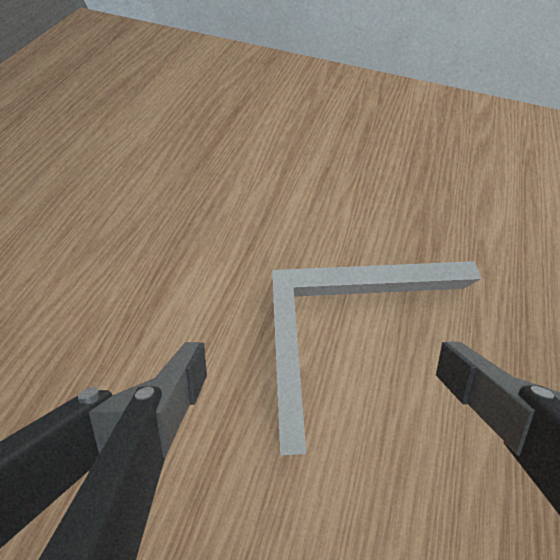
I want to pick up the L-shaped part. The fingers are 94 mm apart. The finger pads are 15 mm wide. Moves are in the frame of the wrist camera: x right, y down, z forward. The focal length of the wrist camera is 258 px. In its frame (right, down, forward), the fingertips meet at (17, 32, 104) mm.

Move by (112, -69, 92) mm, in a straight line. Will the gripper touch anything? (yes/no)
no
